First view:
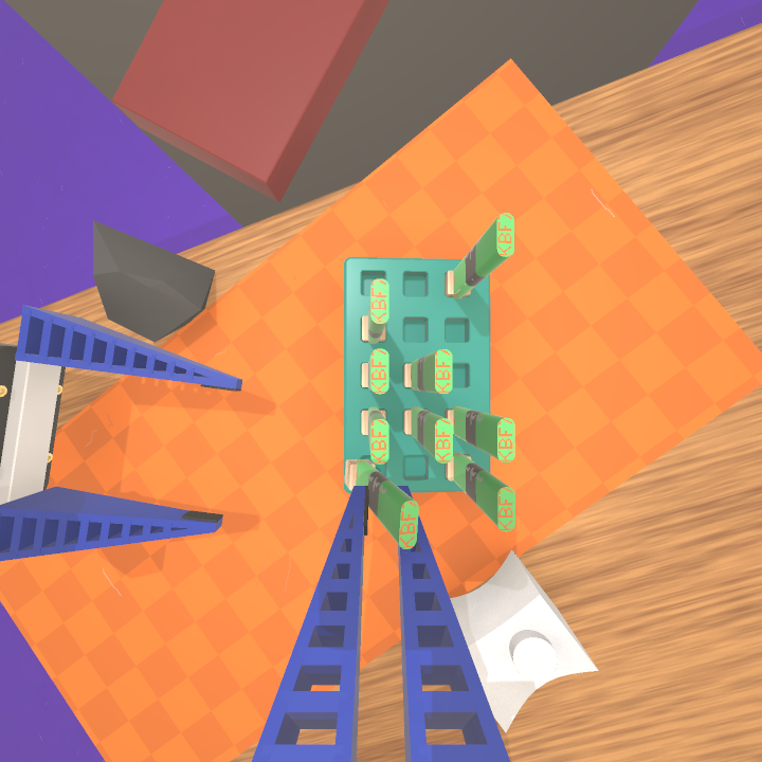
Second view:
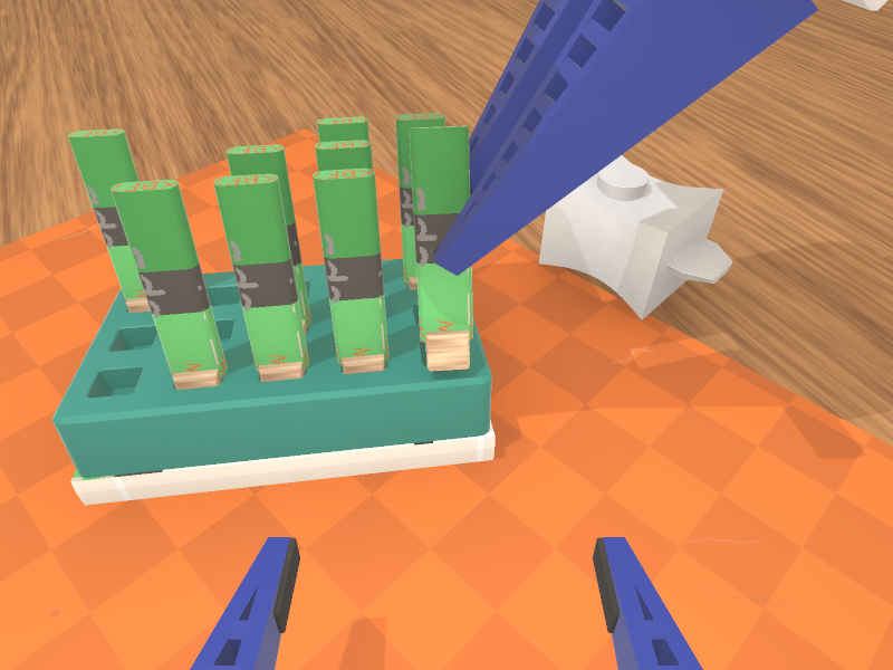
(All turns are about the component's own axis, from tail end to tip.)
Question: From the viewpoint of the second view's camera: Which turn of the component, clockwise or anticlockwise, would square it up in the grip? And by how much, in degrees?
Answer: Anticlockwise, 4 degrees

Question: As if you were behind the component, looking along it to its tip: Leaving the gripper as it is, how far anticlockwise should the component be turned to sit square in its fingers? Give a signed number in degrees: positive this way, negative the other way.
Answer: 4

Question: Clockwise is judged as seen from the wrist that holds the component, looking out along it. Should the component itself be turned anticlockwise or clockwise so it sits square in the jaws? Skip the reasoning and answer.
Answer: Anticlockwise
